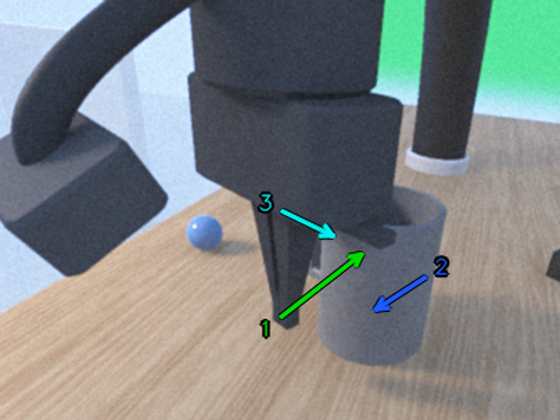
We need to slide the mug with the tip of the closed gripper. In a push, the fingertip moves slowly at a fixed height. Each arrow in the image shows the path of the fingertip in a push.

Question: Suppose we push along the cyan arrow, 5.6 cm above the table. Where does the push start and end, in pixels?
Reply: From [282, 211] to [332, 235]

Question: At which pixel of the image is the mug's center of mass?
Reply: [368, 275]

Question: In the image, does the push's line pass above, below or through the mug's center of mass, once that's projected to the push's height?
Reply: Through it

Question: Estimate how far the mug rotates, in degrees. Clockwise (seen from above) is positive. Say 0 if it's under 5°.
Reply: 0
